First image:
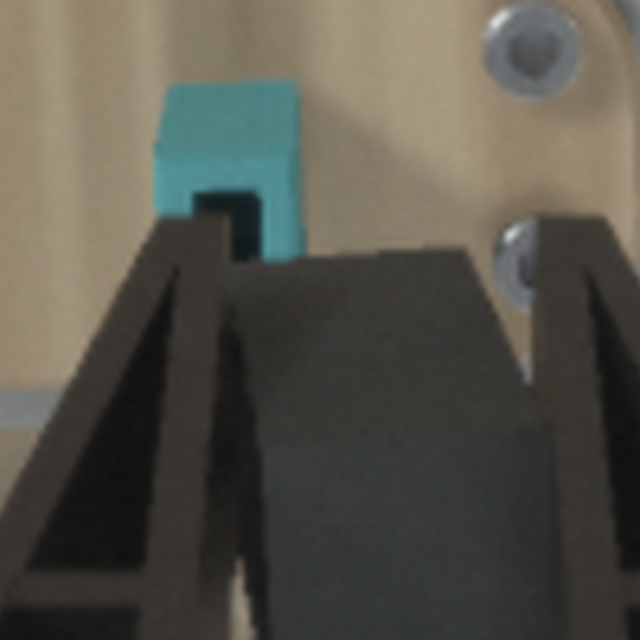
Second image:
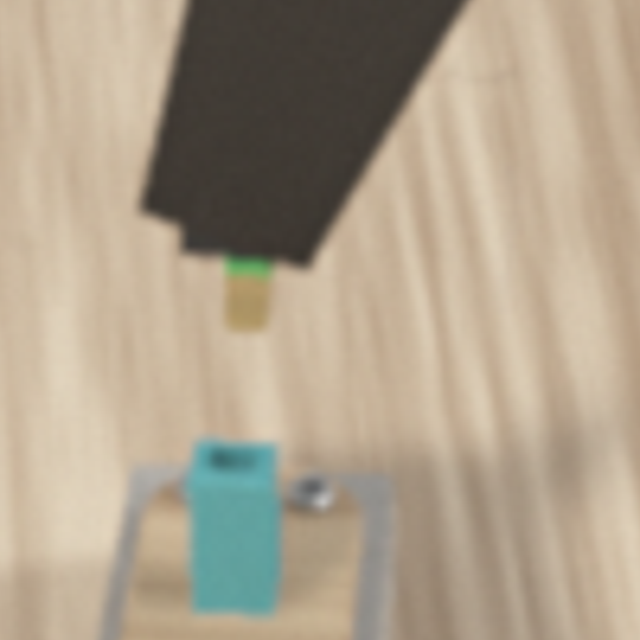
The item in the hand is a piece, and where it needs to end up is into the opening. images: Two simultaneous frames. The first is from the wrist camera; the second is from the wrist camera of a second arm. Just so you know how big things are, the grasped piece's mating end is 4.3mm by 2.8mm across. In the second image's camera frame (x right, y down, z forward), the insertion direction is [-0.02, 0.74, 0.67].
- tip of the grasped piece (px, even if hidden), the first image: (329, 324)
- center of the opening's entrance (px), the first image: (228, 239)
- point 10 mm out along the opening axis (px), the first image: (222, 294)
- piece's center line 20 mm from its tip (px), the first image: (379, 489)
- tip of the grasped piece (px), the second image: (246, 327)
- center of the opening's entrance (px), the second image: (233, 459)
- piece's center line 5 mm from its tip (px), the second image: (248, 280)
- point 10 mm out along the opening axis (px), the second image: (231, 373)
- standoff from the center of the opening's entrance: 12 mm
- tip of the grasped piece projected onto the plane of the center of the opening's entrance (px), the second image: (248, 430)
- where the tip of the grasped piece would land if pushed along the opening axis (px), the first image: (328, 256)

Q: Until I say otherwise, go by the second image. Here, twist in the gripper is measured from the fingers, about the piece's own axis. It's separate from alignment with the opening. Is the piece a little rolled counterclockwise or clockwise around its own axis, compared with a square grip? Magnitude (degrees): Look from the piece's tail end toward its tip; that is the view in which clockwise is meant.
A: 2° counterclockwise

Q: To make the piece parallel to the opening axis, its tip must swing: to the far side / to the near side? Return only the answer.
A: far side

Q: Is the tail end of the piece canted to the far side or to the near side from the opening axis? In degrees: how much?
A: 5° to the far side

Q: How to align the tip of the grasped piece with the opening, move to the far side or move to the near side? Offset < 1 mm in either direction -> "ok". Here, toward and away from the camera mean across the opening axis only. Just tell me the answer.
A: near side

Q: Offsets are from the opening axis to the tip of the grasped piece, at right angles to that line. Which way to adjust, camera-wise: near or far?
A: Near.

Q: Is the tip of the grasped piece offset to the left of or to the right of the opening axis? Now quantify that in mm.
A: 2 mm right

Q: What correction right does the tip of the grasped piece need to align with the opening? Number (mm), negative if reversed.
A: -2

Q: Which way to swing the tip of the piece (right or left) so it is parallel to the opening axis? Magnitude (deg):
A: 4° right

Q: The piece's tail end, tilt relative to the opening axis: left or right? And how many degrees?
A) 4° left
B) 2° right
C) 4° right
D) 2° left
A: C

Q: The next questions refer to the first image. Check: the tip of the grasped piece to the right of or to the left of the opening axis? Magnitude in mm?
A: 5 mm right

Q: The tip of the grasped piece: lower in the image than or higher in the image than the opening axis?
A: lower

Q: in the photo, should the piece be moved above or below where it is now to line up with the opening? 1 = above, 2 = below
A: 1
